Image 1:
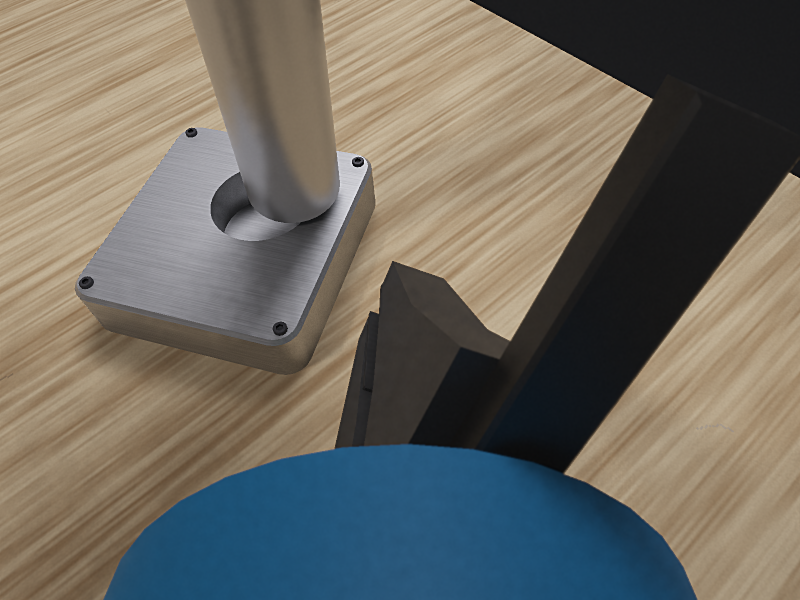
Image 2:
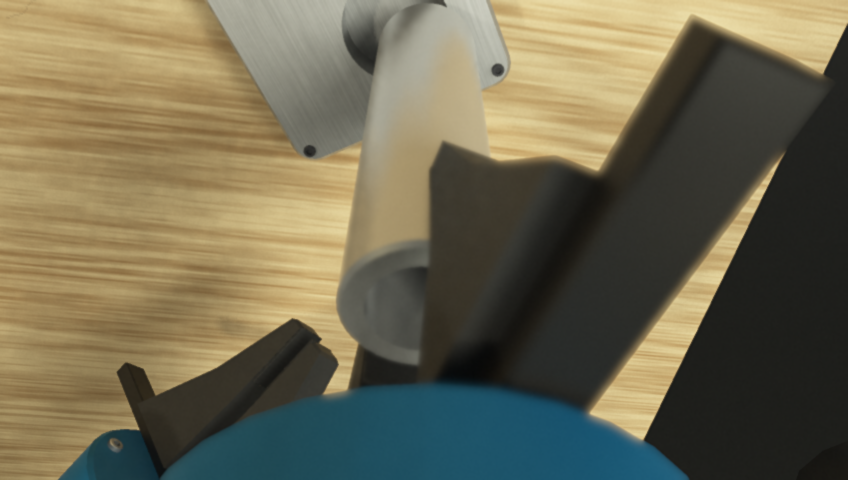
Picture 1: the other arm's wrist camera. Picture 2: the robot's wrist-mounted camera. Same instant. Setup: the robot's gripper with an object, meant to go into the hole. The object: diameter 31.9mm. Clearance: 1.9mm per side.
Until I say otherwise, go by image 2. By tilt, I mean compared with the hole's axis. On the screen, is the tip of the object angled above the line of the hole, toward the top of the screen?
Yes
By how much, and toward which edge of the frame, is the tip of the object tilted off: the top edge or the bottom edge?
6° toward the top edge
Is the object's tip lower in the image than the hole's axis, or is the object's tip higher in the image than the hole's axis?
Lower
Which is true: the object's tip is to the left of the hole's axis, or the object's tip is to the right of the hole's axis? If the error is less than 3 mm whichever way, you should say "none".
Right
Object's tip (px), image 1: (293, 185)
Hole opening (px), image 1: (261, 201)
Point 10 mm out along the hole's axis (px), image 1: (255, 180)
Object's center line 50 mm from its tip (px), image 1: (268, 68)
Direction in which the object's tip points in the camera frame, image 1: [-0.01, 0.48, 0.88]
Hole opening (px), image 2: (396, 28)
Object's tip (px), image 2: (426, 52)
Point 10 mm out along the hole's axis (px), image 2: (396, 36)
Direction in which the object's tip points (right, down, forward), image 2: [0.01, -0.63, 0.78]
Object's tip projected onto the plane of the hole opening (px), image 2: (426, 48)
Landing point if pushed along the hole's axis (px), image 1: (295, 193)
